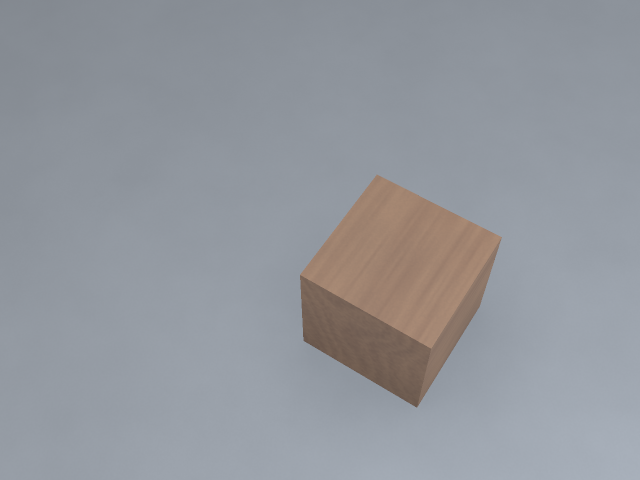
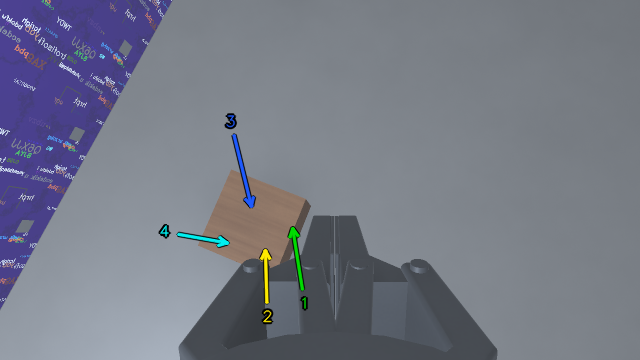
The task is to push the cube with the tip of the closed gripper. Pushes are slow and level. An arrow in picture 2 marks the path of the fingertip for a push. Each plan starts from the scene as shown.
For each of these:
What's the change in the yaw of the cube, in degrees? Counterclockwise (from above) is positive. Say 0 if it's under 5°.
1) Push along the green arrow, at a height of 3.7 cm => 17
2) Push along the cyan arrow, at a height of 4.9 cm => 23
